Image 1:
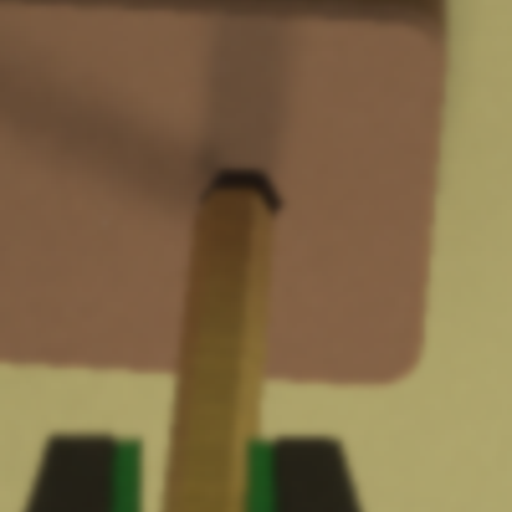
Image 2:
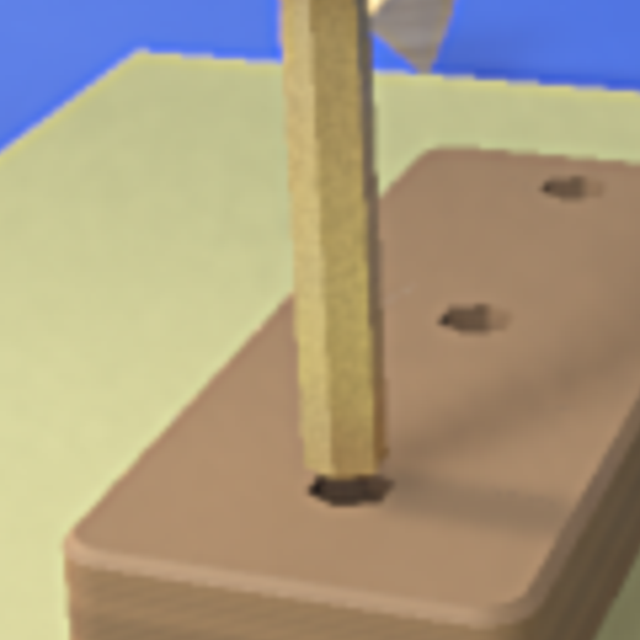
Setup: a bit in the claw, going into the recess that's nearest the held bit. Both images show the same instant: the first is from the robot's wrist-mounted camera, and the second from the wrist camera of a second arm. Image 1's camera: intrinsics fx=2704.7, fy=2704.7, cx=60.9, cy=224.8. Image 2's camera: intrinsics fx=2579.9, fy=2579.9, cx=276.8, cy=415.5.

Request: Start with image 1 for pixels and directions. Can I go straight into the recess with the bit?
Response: Yes. It's lined up and straight, so guide it straight in.
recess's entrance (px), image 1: [241, 201]
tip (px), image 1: [234, 216]
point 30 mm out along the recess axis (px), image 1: [214, 453]
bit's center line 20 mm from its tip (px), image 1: [219, 383]
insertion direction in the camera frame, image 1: [0.11, -0.53, 0.84]
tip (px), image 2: [346, 464]
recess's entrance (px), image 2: [350, 487]
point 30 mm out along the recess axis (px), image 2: [339, 58]
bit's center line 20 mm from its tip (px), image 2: [333, 184]
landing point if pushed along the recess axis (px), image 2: [347, 484]
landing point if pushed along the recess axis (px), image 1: [236, 205]
